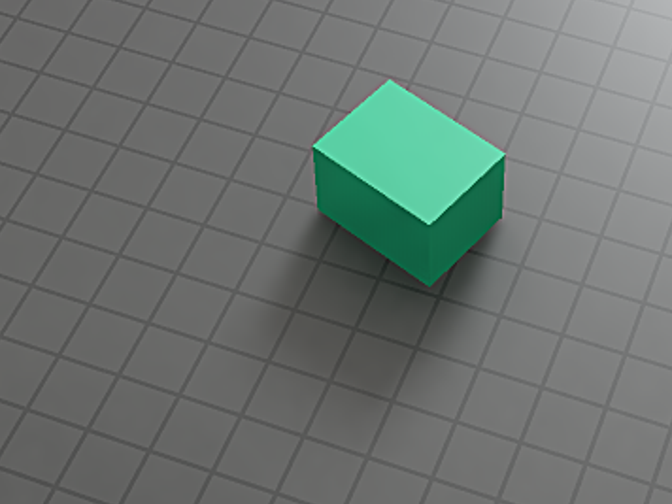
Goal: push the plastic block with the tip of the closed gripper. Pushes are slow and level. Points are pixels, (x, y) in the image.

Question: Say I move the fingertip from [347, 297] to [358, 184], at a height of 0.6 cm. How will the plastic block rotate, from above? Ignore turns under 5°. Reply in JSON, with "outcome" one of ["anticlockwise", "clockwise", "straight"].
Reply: {"outcome": "clockwise"}
